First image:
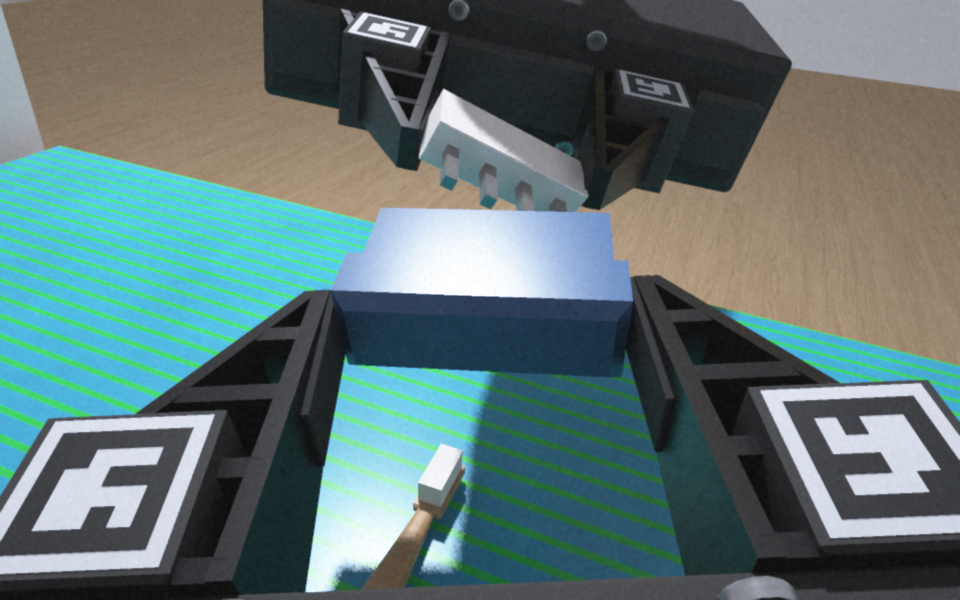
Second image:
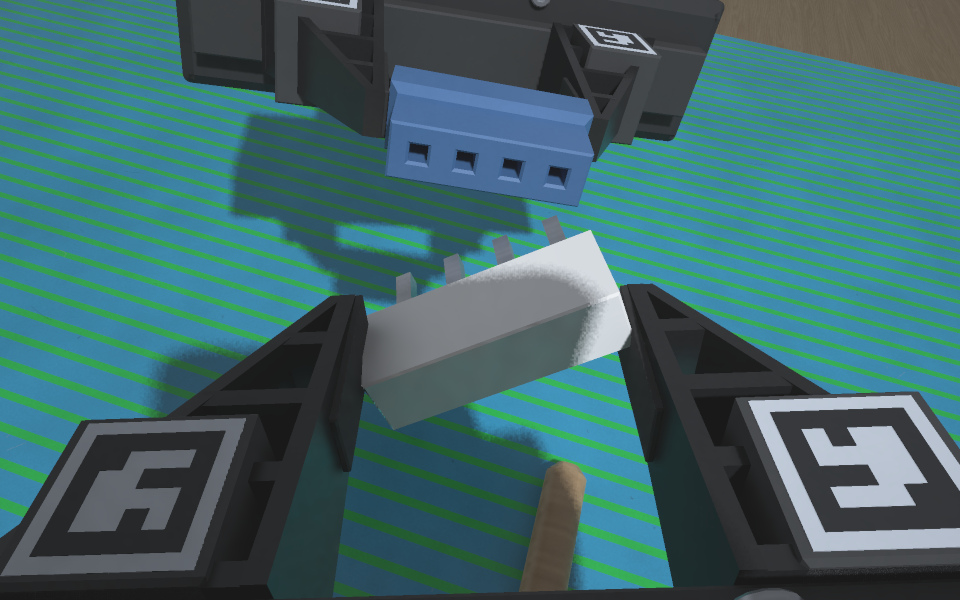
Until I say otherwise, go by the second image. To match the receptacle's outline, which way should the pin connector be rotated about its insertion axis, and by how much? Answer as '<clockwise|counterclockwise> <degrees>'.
clockwise 31

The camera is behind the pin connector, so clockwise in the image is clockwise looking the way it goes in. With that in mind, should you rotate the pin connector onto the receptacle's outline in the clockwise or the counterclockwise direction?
Rotate it in the clockwise direction.

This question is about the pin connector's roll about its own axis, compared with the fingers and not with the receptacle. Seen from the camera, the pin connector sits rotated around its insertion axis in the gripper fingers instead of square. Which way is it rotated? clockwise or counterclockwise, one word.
counterclockwise

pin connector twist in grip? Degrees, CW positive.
-19°

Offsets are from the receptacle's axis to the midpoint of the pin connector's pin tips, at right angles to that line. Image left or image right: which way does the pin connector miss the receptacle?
Image left

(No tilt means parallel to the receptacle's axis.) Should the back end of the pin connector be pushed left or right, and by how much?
Left, 6°

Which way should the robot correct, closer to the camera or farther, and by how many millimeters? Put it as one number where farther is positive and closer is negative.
-5.9 mm
